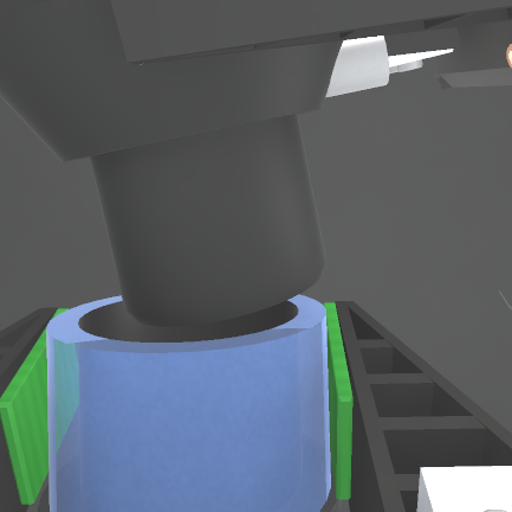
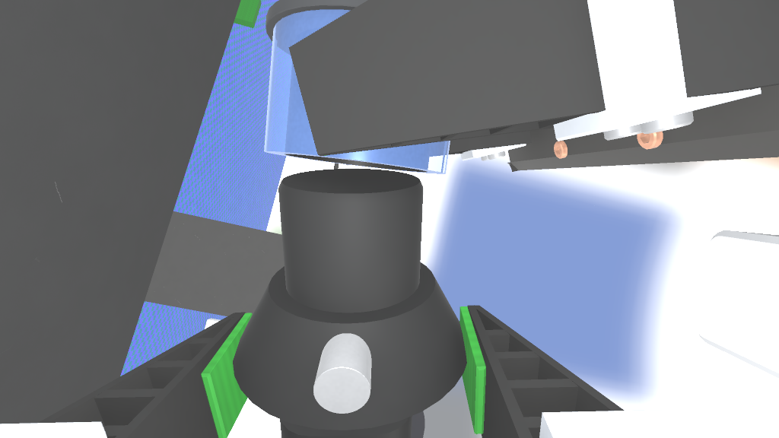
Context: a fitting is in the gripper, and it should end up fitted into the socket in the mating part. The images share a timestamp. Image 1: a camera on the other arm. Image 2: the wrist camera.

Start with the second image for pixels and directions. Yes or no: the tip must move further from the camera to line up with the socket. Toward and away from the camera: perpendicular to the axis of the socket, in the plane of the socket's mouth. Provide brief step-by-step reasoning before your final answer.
The second image: tip at (352, 178), socket at (357, 163)
The first image: tip at (228, 287), socket at (191, 312)
Let g be the gap along the axis, d the offset away from the second image's camera, and s the offset to the right in the second image
s ≈ -0.8 mm
In the second image it looks 3.4 mm out along the axis: 1.0 g + 0.03 d = 3.4
In the first image it looks 5.7 mm across the axis (right is positive): -0.97 d - 0.23 s = 5.7
Solving: g = 3.6 mm, d = -5.7 mm
Answer: yes

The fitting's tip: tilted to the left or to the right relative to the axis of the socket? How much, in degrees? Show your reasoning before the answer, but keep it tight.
Tip at (352, 178)
50 mm back along its center line: (355, 370)
If it were straight, that would be at (330, 392)
The difference has a component of 24.1 px to the right
At about 4.09 px/mm, that's 24.1 / 4.09 = 5.9 mm
Its back end leans asin(5.9 / 50) = 7° that way, so its tip points to the left
Answer: 7 deg left

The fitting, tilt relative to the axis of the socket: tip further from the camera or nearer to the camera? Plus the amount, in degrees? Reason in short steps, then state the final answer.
If it were straight, the fitting would be seen about 91° from end-on
It's seen about 100° from end-on
Its back end leans 100 - 91 = 9° further from the camera, so its tip points nearer to the camera
Answer: 9 deg nearer
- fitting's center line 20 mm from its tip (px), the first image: (200, 159)
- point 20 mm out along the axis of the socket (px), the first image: (188, 180)
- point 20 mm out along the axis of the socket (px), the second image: (348, 247)
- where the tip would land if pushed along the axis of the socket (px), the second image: (354, 162)
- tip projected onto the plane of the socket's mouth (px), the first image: (229, 310)
